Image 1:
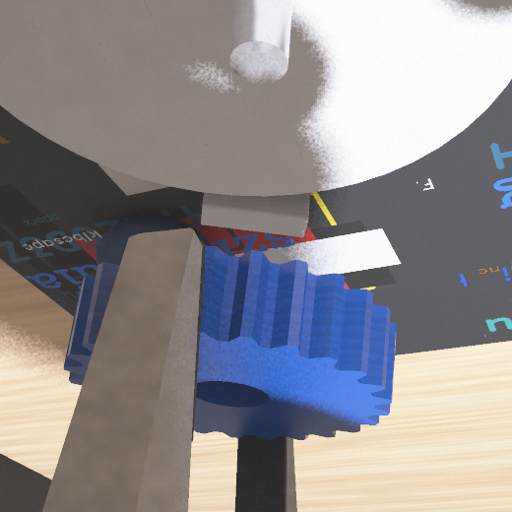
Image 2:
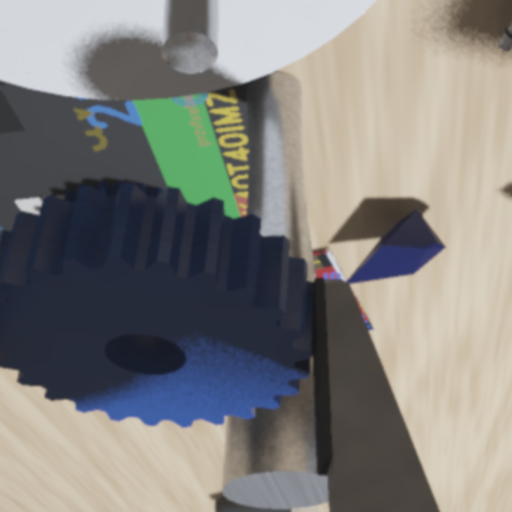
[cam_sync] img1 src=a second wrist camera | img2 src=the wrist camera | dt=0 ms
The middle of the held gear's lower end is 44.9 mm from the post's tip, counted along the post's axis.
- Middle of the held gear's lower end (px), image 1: (239, 320)
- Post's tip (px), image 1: (258, 68)
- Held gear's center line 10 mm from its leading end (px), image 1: (230, 385)
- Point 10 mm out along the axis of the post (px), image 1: (254, 115)
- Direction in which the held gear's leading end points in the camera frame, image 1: [0.09, -0.93, 0.36]
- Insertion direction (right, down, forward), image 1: [0.04, -0.90, 0.44]
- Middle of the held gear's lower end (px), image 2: (156, 287)
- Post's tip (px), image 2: (189, 58)
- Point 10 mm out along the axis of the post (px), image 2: (188, 103)
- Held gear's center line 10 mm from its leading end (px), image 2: (146, 347)
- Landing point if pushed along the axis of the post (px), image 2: (168, 55)
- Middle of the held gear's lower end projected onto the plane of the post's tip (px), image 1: (259, 83)
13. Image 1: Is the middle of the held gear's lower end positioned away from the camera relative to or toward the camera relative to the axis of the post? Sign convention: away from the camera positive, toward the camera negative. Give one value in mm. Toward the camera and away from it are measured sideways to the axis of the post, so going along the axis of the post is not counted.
4
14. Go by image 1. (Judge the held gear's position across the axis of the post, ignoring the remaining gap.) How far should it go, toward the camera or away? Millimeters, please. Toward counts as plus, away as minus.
+4 mm
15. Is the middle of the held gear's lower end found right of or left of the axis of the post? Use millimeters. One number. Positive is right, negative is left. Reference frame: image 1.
0
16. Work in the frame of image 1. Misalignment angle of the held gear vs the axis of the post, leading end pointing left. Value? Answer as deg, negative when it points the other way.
-2
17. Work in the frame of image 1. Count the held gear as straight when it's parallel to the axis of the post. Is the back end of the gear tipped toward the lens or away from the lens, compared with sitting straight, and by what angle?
Away from the lens, 5°
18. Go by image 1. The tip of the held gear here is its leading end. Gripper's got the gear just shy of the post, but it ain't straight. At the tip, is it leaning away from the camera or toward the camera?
Toward
